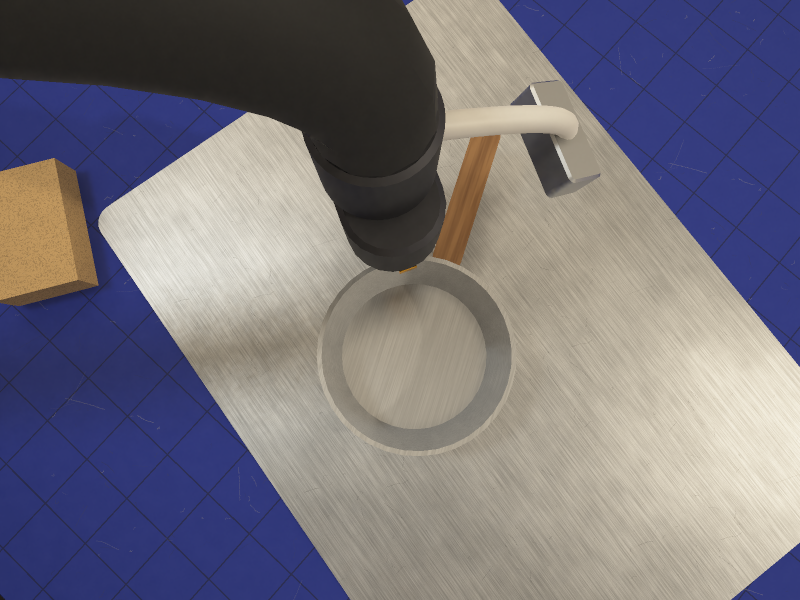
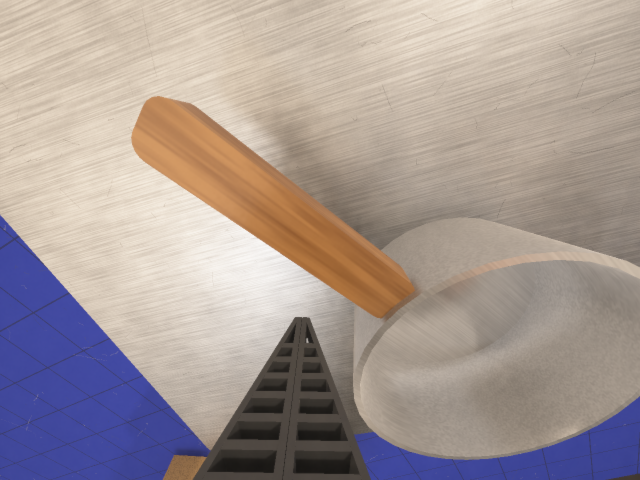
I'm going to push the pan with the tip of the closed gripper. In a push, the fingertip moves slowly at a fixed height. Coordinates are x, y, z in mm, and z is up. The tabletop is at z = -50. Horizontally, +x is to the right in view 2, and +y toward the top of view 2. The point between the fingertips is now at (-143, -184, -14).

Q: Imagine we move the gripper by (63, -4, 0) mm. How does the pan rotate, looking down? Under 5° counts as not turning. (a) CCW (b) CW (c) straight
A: c
